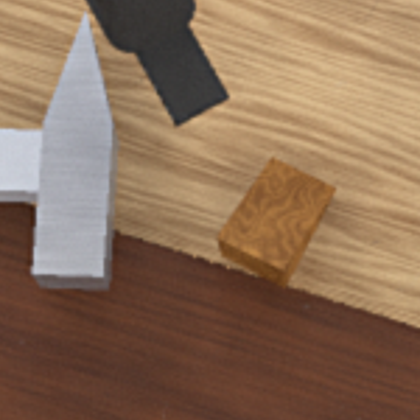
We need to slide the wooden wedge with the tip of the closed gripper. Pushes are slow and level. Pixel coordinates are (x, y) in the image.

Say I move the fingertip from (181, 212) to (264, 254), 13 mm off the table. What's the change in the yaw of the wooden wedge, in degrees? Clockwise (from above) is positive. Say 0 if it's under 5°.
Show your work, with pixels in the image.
In the image, it goes mostly right.
The center of mass is at (270, 229).
The push's line passes below the center of mass.
Pushing right, below the center of mass, turns it counterclockwise.
Answer: -34
